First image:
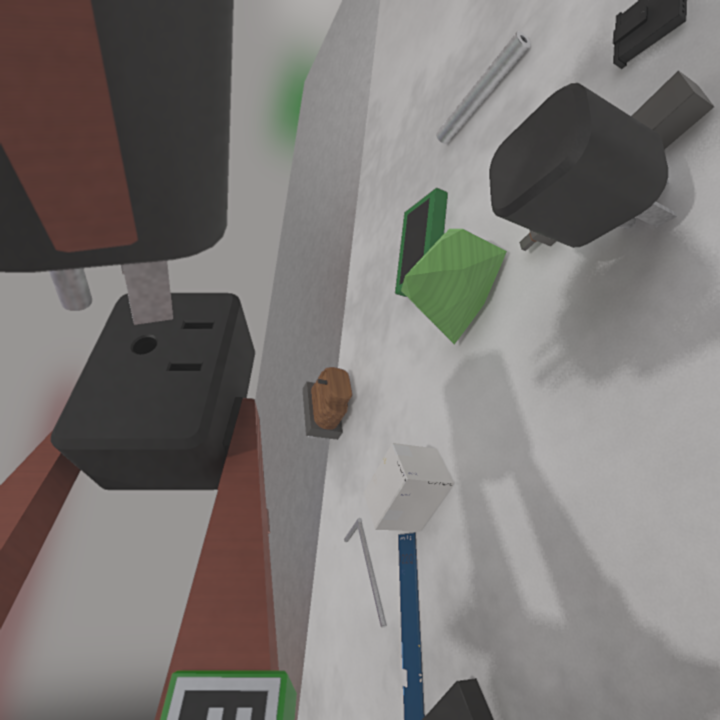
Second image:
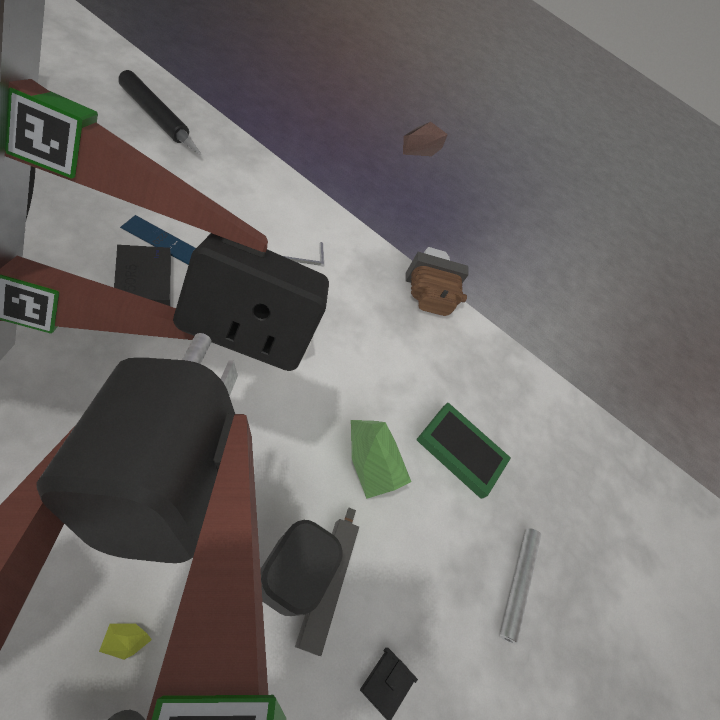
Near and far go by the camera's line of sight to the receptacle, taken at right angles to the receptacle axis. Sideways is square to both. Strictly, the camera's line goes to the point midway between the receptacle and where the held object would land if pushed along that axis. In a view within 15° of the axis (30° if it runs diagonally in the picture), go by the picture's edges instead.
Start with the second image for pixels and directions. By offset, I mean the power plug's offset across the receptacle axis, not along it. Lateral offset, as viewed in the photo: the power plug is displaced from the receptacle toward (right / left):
Left
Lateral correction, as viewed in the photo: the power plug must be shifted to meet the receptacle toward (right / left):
Right
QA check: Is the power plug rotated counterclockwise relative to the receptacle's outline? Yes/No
Yes
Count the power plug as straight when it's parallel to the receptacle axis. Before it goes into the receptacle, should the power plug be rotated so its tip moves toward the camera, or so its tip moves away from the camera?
It should be rotated so its tip moves away from the camera.
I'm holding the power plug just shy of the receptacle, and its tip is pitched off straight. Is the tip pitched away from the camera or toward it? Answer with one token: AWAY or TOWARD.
TOWARD
